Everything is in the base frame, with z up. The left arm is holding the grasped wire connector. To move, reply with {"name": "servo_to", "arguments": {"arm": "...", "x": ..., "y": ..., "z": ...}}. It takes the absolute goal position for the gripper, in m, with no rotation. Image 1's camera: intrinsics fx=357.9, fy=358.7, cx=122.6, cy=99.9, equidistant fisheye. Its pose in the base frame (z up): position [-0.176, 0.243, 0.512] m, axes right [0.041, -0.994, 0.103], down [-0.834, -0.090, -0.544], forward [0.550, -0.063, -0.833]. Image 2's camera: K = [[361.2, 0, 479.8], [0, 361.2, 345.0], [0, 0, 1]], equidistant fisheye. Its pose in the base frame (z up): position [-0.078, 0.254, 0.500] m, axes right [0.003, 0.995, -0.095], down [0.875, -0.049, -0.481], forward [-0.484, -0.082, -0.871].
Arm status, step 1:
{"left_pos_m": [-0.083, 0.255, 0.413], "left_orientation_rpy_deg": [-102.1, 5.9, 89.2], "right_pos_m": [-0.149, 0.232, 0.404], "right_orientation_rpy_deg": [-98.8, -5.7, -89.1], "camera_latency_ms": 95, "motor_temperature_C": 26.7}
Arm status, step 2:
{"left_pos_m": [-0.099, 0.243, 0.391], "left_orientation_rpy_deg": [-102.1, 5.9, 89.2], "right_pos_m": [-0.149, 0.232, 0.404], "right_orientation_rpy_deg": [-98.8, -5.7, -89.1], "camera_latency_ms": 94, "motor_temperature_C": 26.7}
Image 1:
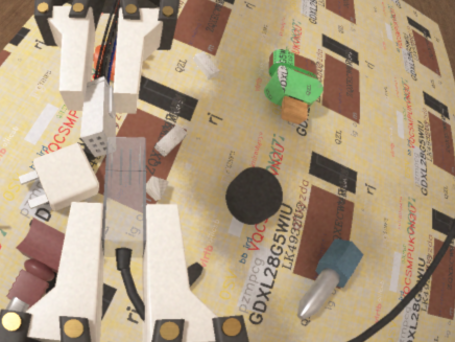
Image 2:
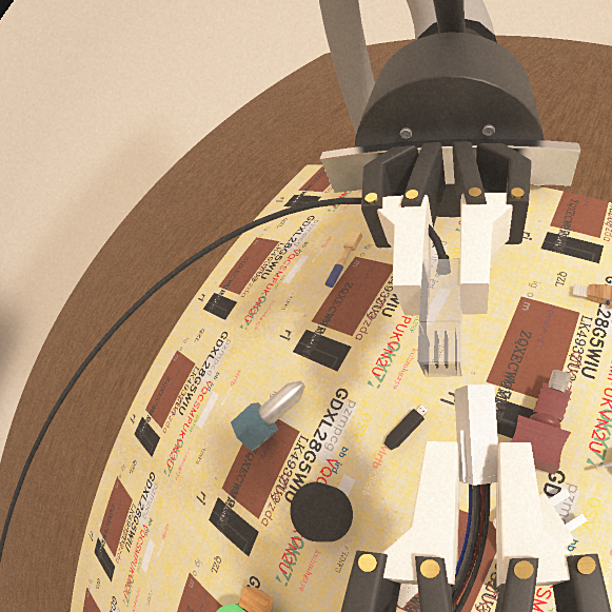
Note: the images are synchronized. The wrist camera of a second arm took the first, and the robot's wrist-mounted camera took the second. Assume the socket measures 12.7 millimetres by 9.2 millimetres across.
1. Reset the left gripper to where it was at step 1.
{"name": "servo_to", "arguments": {"arm": "left", "x": -0.083, "y": 0.255, "z": 0.413}}
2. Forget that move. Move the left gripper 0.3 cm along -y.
{"name": "servo_to", "arguments": {"arm": "left", "x": -0.099, "y": 0.240, "z": 0.391}}
